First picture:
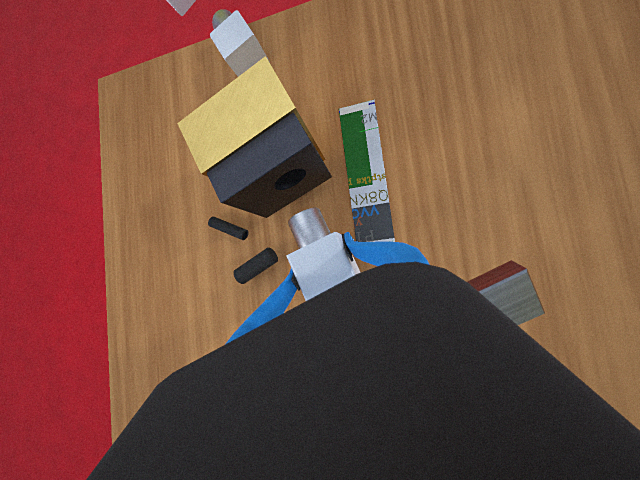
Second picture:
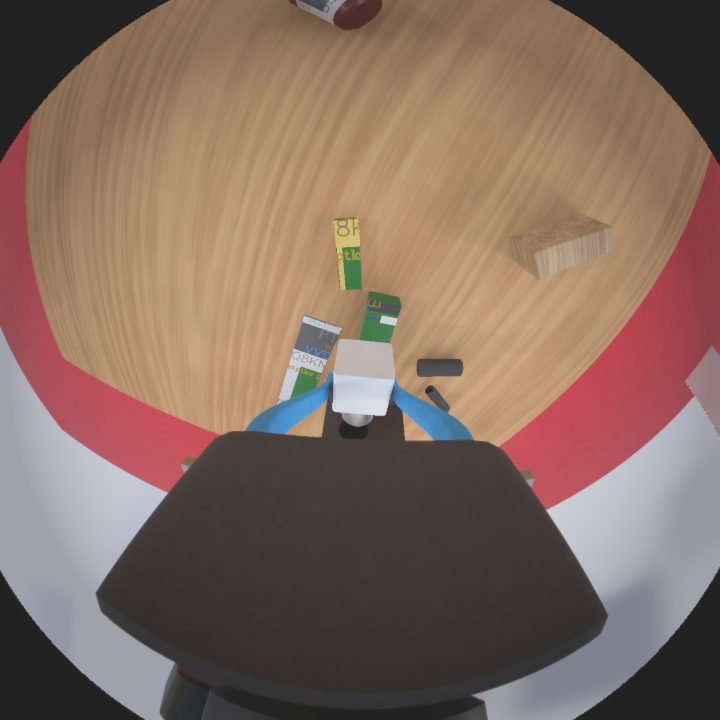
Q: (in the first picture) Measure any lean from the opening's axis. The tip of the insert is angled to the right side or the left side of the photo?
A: It is angled to the right side.

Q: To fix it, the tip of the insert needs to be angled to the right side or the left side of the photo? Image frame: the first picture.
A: It needs to be angled to the left side.

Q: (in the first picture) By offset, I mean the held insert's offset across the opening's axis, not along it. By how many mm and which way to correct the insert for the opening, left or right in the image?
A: 4 mm right

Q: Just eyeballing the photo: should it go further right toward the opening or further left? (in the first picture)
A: It should go further right.

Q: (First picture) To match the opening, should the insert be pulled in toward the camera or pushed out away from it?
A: Pushed out
